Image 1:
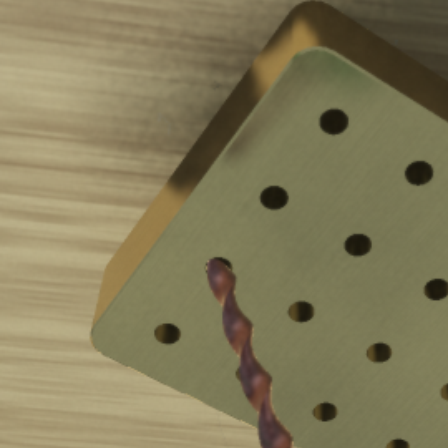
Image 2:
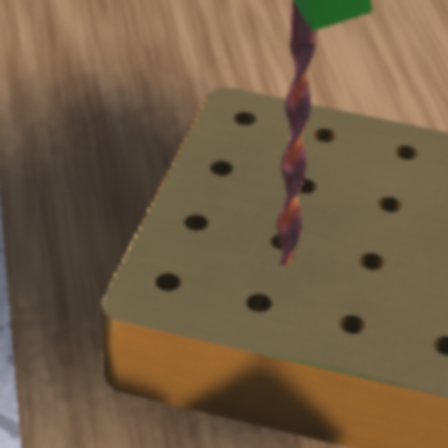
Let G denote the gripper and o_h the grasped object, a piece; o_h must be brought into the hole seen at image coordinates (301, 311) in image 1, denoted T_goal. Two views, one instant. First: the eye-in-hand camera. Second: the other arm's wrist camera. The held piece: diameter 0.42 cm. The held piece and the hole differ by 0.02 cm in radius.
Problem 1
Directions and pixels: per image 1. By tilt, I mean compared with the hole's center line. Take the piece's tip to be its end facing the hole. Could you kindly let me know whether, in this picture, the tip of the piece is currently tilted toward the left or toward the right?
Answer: The tip is tilted toward the left.
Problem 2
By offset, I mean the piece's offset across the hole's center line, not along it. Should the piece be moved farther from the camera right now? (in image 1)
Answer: Yes
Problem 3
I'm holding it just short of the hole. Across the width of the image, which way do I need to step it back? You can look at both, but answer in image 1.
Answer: To the right.
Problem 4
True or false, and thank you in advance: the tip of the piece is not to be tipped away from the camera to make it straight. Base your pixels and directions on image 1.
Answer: False
